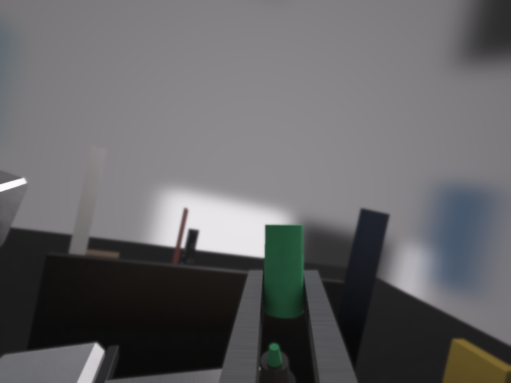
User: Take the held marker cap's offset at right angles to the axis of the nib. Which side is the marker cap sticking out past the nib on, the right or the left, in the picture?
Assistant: right
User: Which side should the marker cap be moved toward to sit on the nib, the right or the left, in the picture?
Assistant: left
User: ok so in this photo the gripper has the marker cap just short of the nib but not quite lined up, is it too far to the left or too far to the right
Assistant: too far to the right
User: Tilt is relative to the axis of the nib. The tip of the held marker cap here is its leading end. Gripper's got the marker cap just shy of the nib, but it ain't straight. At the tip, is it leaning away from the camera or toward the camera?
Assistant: Toward
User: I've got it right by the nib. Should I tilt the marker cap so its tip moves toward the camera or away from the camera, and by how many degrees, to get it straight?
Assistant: Tip away from the camera, 15°
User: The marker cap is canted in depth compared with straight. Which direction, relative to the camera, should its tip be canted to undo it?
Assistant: Away from the camera
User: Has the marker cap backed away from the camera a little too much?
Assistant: No
